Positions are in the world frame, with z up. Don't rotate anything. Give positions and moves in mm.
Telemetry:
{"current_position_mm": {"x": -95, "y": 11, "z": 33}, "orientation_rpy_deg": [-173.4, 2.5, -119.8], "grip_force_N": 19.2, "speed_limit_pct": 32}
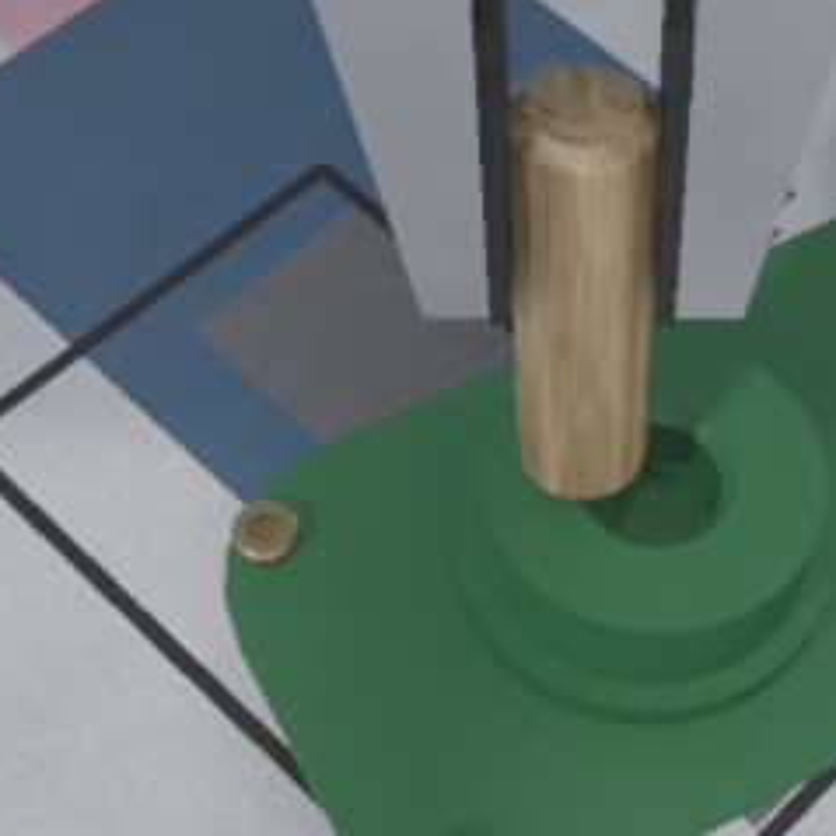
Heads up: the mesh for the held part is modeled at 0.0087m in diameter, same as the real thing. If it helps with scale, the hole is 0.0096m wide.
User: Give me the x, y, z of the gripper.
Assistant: {"x": -95, "y": 11, "z": 33}
